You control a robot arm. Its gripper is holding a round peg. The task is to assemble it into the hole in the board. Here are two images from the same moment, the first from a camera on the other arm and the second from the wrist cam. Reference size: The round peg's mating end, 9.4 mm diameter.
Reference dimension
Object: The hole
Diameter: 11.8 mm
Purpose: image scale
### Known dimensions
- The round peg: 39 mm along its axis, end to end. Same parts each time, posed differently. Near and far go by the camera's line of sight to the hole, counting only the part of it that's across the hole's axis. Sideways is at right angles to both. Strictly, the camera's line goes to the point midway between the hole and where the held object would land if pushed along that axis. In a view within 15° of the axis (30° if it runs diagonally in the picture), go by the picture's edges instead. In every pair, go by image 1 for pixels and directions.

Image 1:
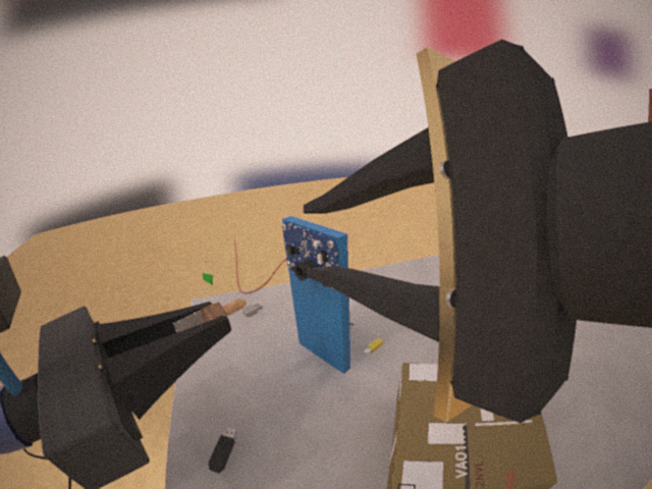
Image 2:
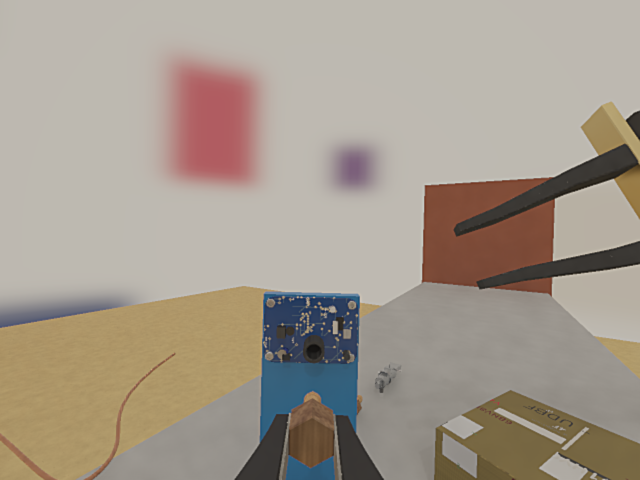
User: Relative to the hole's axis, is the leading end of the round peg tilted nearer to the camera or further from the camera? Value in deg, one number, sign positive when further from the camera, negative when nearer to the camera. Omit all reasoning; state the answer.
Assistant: 0
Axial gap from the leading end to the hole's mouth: 62.2 mm

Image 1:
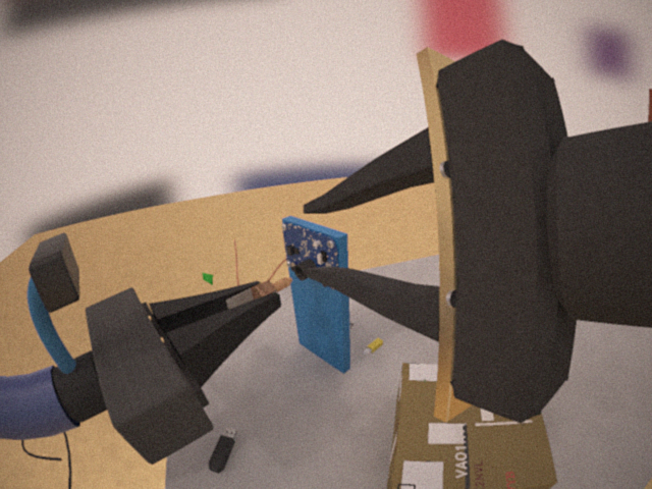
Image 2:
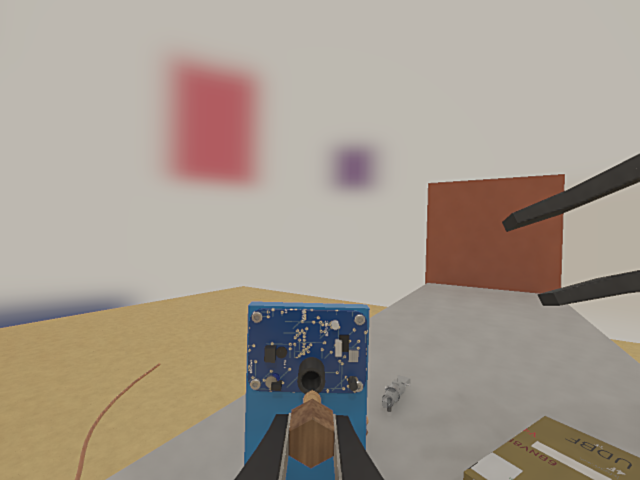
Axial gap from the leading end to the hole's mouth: 11.5 mm

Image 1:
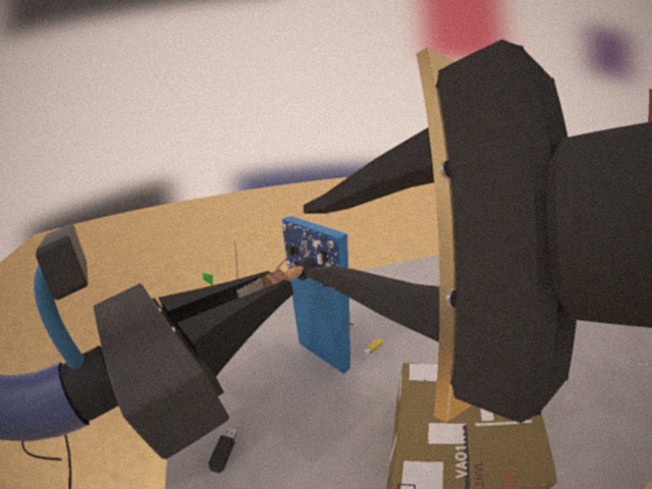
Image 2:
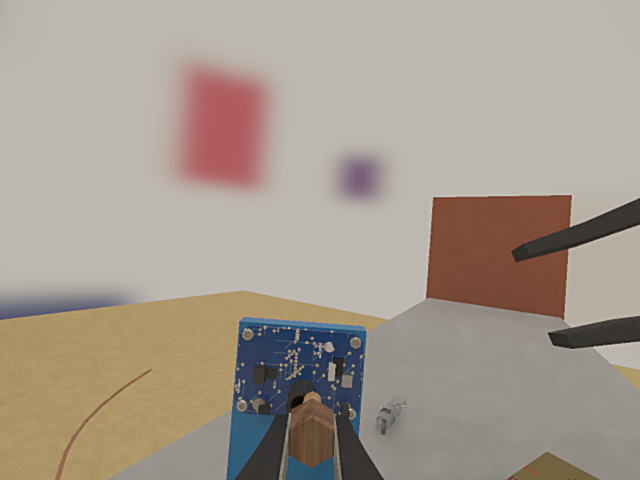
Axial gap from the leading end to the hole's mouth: 1.2 mm
